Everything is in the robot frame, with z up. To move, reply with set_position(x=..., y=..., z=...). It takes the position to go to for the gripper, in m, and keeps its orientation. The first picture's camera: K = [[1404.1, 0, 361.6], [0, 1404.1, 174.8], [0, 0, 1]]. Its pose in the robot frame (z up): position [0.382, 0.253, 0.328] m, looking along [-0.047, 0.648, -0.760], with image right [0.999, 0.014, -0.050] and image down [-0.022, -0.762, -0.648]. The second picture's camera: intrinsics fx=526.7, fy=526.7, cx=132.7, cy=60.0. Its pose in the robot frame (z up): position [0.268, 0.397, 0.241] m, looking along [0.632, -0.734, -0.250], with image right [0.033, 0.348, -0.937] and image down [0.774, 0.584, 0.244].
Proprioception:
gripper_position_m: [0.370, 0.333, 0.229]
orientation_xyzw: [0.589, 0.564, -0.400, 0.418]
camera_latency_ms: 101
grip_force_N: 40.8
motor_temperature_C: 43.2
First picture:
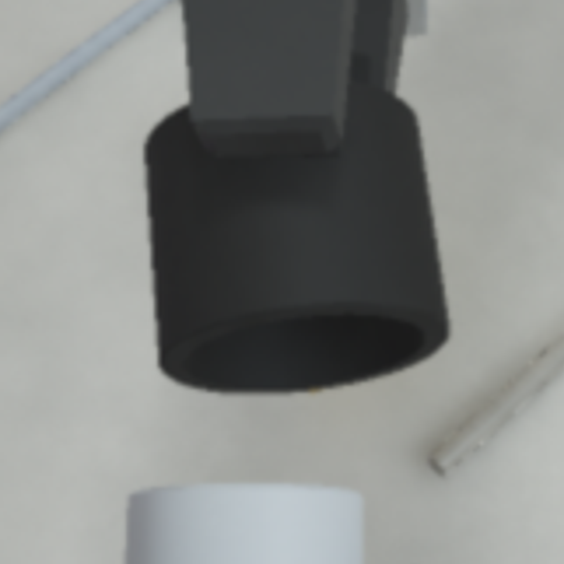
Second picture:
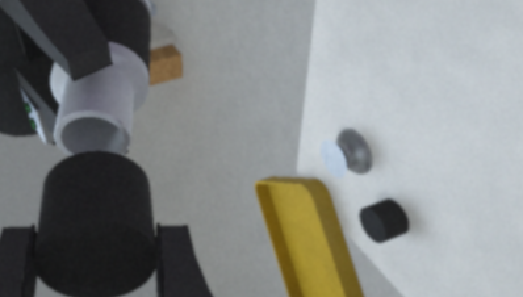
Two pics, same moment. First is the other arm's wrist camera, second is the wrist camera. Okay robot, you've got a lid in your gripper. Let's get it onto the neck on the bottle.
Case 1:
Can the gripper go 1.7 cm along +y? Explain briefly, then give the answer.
Now at [0.370, 0.333, 0.229]
Move by [0.000, 0.017, 0.000]
x: 0.370 + 0.000 = 0.370
y: 0.333 + 0.017 = 0.350
z: 0.229 + 0.000 = 0.229
Answer: set_position(x=0.370, y=0.350, z=0.229)
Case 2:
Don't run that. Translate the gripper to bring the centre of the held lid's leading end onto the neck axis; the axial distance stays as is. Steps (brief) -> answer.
Now at [0.370, 0.333, 0.229]
Move by [-0.005, -0.001, 0.002]
x: 0.370 - 0.005 = 0.365
y: 0.333 - 0.001 = 0.332
z: 0.229 + 0.002 = 0.231
Answer: set_position(x=0.365, y=0.332, z=0.231)
